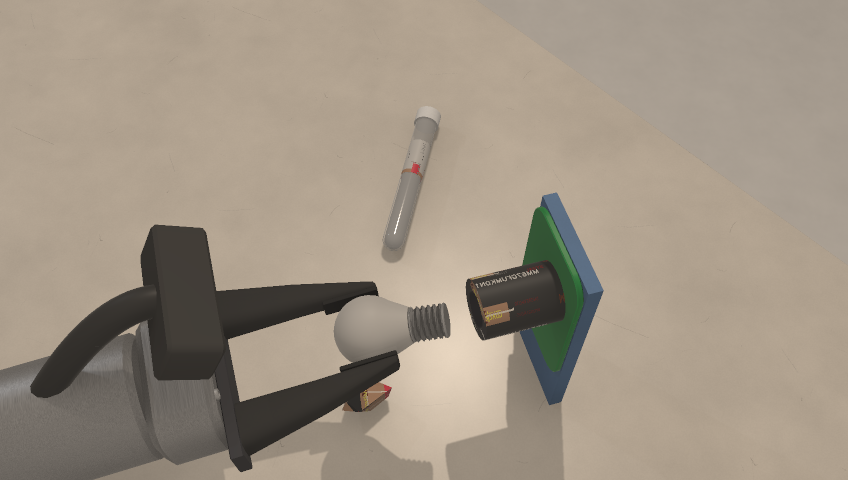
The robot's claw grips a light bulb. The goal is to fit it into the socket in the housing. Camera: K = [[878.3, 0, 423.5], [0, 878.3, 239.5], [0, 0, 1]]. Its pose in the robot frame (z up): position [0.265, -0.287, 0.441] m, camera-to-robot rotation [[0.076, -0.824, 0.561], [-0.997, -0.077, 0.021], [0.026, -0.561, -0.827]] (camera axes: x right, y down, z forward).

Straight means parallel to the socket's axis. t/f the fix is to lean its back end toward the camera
true

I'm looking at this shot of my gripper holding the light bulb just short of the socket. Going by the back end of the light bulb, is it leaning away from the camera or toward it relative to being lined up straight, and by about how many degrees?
Away from the camera, 20°

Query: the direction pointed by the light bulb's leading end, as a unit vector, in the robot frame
[0.10, -0.96, 0.26]

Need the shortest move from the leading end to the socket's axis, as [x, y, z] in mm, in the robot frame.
[0.0, 0.0, 3.1]

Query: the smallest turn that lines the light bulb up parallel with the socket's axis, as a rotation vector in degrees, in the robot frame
[14, 5, 14]

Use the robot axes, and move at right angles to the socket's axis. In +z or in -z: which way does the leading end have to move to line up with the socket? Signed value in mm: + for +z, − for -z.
3

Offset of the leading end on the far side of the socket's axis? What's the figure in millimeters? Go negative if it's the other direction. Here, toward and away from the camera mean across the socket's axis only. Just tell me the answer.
3

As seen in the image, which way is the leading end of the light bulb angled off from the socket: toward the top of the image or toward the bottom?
bottom
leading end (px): (447, 319)
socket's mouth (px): (475, 309)
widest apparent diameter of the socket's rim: 40 px
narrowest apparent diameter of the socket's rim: 9 px
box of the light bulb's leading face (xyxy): [443, 303, 450, 336]
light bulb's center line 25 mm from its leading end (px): (395, 327)
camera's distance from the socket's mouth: 40.9 cm
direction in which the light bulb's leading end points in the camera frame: [0.97, -0.15, -0.17]
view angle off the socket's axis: 77 degrees
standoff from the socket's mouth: 14 mm
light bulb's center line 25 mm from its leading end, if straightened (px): (395, 333)
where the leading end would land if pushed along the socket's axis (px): (475, 312)
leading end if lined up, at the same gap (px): (447, 316)
